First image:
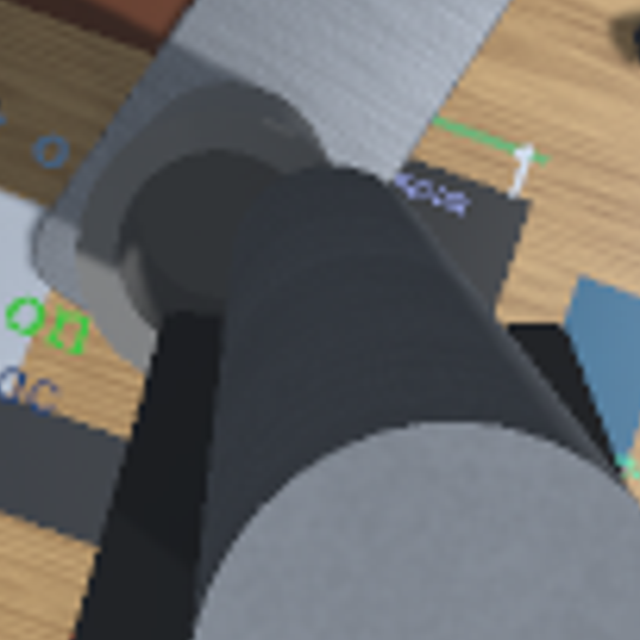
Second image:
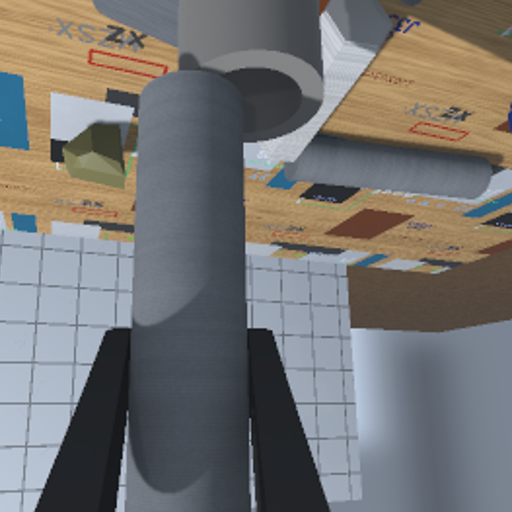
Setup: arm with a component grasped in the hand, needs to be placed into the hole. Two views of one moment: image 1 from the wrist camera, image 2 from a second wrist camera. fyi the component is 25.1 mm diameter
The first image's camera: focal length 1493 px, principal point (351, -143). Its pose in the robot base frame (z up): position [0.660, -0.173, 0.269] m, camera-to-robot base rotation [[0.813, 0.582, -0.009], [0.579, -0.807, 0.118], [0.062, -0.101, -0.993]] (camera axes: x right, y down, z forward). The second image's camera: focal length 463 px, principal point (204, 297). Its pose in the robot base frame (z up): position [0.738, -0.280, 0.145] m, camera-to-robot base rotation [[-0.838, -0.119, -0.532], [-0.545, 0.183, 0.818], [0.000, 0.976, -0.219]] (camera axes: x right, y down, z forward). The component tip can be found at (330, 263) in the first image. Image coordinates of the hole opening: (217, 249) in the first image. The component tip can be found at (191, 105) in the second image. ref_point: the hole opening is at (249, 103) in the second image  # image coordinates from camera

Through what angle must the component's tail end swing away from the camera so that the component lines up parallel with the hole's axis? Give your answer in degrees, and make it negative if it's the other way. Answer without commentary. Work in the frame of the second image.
0.0
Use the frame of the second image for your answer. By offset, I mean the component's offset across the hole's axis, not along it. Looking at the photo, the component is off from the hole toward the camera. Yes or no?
Yes
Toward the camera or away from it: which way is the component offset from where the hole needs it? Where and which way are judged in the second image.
Toward
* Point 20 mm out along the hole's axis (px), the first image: (212, 278)
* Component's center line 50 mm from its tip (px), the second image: (189, 308)
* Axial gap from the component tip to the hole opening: 1.4 mm
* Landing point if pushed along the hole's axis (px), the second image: (191, 100)
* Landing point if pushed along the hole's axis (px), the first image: (329, 261)
